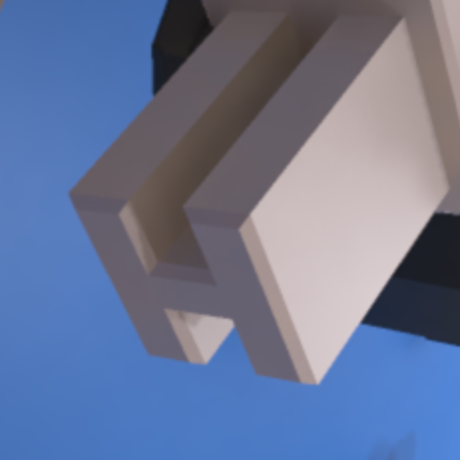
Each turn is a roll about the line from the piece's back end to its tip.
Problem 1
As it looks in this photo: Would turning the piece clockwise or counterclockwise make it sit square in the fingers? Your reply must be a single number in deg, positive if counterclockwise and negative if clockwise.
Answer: -19.3
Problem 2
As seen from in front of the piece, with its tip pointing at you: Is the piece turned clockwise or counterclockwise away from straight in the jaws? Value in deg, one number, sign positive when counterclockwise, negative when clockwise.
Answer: +19.3
